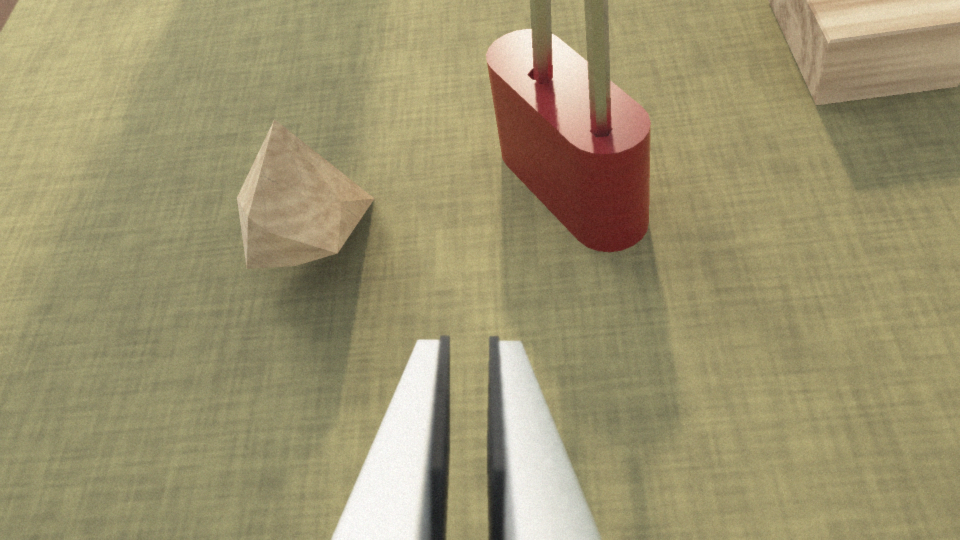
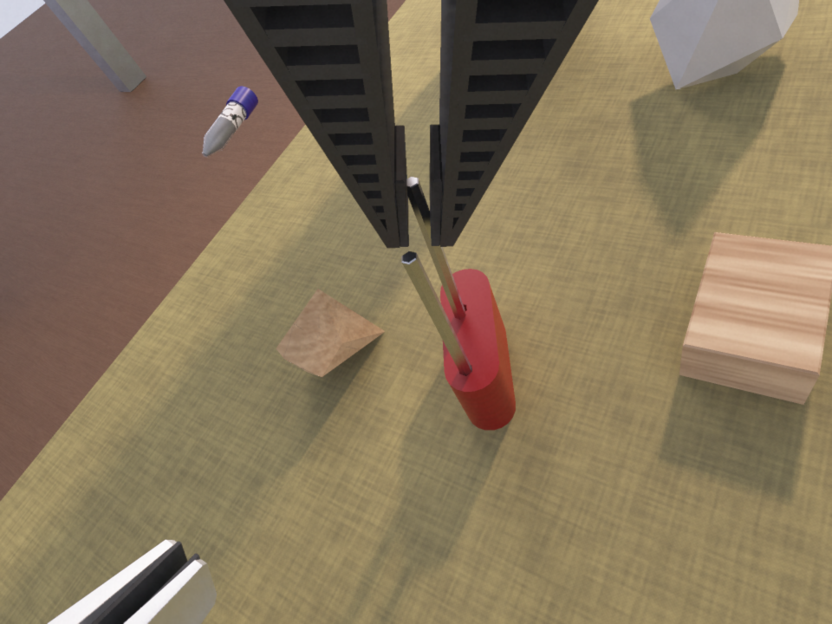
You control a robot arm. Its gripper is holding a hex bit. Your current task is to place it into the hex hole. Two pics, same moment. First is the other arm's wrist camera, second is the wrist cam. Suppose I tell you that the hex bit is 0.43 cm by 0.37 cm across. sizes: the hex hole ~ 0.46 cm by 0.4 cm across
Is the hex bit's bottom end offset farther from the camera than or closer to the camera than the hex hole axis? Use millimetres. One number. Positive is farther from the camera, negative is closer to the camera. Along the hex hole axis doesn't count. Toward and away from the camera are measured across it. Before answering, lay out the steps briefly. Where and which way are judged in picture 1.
Picture 1: tip at (543, 79), hex hole at (537, 73)
Picture 2: tip at (460, 315), hex hole at (460, 308)
Let g be the gap along the axis, d the offset away from picture 1's camera, and s the offset to the right in picture 1
s ≈ 1.1 mm
In picture 1 it looks -1.4 mm out along the axis: 0.79 g + 0.61 d = -1.4
In picture 2 it looks -1.0 mm across the axis (right is positive): 0.7 d + 0.71 s = -1.0
Solving: g = 0.2 mm, d = -2.5 mm
Answer: -2.5

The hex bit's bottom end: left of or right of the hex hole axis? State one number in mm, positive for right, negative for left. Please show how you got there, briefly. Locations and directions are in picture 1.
Tip at (543, 79), hex hole at (537, 73)
Gap along the axis ≈ 0.2 mm
Pushed straight in, it lands at (543, 80)
Its miss has a component of 5.1 px right
Scale that way ≈ 4.45 px/mm
Offset = 5.1 / 4.45 = 1.1 mm
Answer: 1.1

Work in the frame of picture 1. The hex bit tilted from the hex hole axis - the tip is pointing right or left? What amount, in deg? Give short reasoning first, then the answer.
Tip at (543, 79)
10 mm back along its center line: (541, 41)
If it were straight, that would be at (539, 42)
The difference has a component of 2.2 px right
At about 4.66 px/mm, that's 2.2 / 4.66 = 0.5 mm
Its back end leans asin(0.5 / 10) = 3° that way, so its tip points left
Answer: Left, 3°
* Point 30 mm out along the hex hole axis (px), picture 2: (436, 253)
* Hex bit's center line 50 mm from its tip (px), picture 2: (423, 214)
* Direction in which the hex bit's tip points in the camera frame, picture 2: [0.27, 0.56, 0.79]
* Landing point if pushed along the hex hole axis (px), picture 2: (460, 315)

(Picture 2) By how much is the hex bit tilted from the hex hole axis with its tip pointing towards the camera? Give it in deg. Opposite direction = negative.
-2

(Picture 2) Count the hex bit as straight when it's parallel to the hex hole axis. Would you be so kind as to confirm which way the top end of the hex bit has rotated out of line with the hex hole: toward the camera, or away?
Toward
